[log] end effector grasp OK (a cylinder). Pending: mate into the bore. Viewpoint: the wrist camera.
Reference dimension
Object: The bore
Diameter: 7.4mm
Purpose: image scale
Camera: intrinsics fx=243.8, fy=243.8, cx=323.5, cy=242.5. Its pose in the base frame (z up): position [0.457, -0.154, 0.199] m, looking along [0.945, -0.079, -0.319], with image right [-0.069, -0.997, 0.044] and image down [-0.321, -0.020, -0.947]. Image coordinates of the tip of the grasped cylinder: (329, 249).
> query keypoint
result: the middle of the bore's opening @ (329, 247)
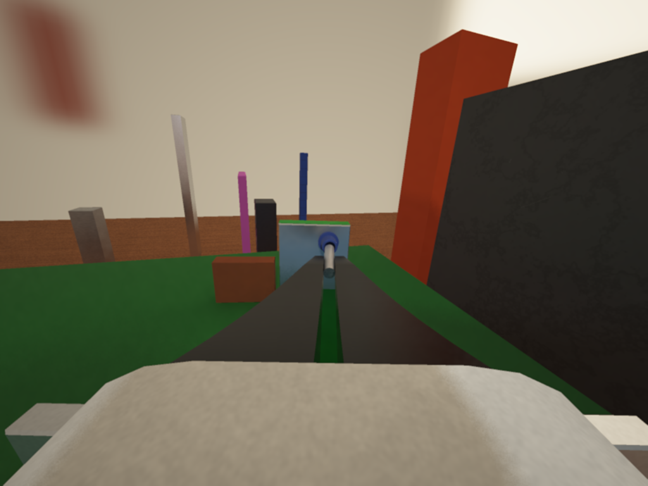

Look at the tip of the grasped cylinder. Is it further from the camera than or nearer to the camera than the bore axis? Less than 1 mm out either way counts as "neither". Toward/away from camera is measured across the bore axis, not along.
neither

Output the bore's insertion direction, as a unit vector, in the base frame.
[1.00, 0.00, 0.00]

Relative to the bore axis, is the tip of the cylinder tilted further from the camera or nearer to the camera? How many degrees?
further, 1°

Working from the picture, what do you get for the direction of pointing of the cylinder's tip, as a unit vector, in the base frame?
[1.00, -0.09, 0.00]

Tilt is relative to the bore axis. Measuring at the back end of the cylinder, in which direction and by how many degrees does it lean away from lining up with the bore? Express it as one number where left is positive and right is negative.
+5°

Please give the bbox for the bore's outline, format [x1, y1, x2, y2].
[324, 241, 335, 252]

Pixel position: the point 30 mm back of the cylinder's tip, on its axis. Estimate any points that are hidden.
(329, 268)

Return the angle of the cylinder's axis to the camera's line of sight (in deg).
20°

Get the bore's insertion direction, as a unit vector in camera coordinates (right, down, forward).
[-0.07, -0.32, 0.94]

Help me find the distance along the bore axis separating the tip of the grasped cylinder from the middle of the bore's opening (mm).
2.0 mm

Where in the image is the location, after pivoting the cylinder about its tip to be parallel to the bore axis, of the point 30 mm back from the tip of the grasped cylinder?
(334, 268)

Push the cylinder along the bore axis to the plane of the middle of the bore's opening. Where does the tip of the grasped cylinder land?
(329, 247)
